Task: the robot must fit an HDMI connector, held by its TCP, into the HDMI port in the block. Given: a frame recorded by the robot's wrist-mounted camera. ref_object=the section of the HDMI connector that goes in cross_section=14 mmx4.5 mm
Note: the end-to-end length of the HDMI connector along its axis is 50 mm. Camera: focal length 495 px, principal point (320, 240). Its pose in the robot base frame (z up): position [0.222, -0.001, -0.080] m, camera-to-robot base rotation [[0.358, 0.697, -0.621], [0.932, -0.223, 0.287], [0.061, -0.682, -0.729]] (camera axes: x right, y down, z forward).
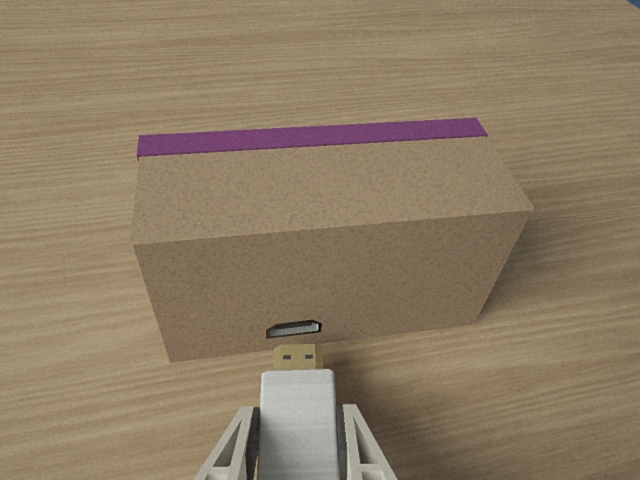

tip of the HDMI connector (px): (298, 347)
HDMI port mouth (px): (294, 328)
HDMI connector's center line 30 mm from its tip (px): (298, 453)
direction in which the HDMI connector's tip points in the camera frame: [-0.03, -0.74, 0.68]
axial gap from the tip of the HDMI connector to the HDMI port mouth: 0.74 cm
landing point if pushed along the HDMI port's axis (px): (294, 326)
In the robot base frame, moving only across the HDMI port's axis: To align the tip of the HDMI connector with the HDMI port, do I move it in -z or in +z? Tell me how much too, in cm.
-z, 0.13 cm
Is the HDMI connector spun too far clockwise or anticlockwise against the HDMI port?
anticlockwise
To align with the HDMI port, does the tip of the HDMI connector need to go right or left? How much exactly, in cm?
left, 0.02 cm
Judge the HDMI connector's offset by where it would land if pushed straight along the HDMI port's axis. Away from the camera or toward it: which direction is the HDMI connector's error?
Toward the camera.
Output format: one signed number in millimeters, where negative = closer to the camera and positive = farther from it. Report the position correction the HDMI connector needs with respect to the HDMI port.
1.3
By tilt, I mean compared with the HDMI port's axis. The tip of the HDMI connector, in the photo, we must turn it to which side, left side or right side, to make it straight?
left
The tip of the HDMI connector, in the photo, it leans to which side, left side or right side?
right
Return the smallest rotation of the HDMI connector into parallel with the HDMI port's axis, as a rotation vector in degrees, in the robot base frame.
[0, 0, 8]
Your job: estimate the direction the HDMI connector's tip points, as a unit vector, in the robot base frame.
[-0.95, 0.33, 0.01]
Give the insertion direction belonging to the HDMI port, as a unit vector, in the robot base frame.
[-0.98, 0.19, 0.00]
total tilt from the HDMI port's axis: 8°
